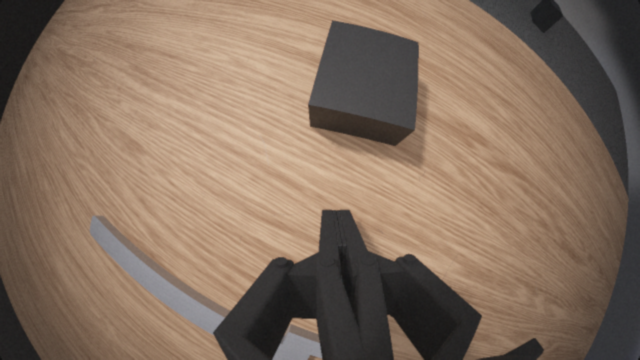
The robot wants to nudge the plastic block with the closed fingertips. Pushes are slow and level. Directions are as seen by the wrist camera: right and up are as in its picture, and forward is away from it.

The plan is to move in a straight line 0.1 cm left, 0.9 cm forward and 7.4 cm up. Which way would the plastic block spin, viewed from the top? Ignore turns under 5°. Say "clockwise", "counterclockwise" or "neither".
clockwise
